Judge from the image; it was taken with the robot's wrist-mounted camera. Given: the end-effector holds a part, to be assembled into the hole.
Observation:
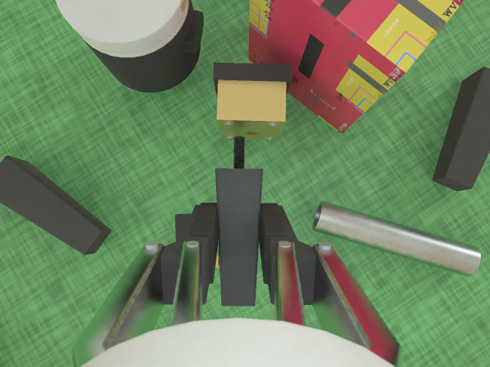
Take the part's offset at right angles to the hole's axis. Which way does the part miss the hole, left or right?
left
